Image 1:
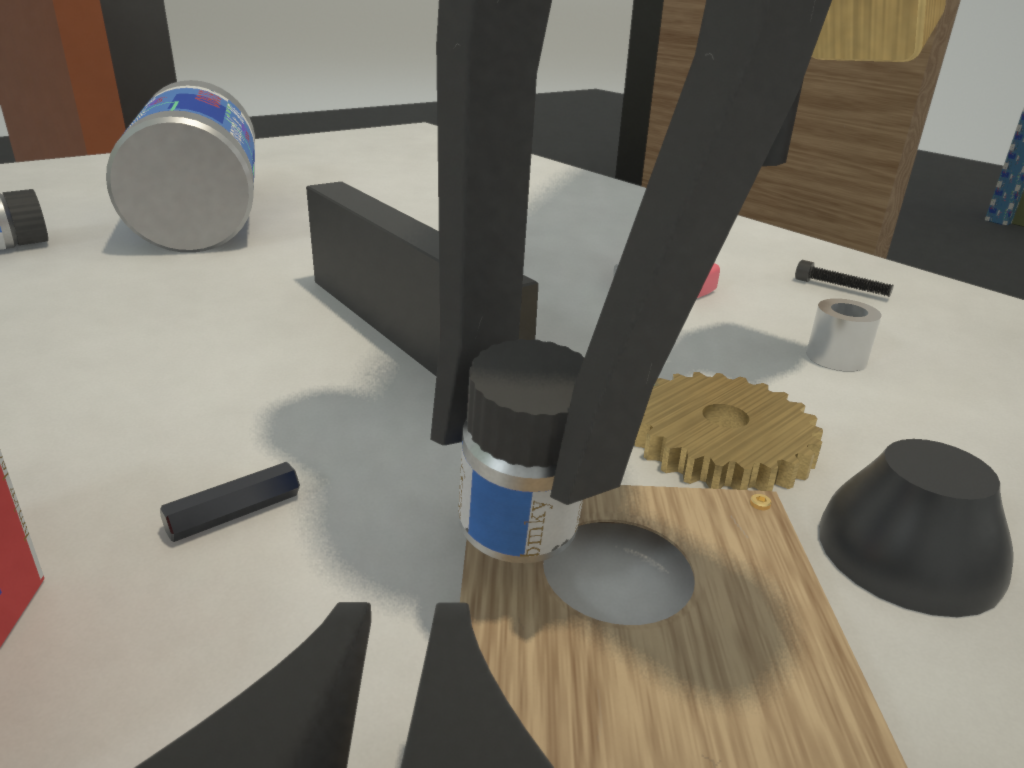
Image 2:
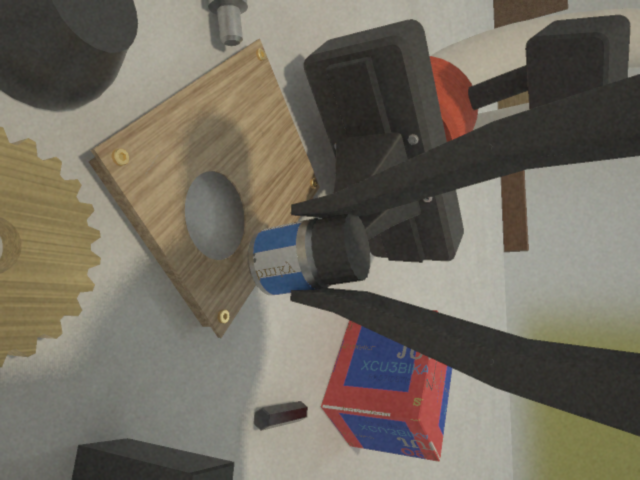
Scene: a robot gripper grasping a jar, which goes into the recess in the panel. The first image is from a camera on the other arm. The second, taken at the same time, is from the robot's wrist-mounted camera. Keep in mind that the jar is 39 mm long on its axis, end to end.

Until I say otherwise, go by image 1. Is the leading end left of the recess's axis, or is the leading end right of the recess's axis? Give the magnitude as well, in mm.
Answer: left, 22.4 mm

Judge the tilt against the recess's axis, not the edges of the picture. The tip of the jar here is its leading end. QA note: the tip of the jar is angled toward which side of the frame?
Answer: Left

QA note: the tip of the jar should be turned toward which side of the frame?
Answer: Right

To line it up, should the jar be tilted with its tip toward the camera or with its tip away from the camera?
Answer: Tilt it 6° with its tip toward the camera.
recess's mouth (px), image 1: (618, 564)
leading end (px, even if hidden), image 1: (517, 523)
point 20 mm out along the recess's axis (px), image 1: (629, 490)
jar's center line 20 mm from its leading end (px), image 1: (526, 452)
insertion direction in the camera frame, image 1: [-0.04, 0.88, 0.48]
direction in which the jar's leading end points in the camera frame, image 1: [-0.08, 0.81, 0.58]
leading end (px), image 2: (263, 263)
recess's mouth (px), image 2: (219, 215)
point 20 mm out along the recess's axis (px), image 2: (264, 210)
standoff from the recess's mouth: 9.3 mm
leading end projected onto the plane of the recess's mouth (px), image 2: (244, 264)
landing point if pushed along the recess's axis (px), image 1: (515, 556)
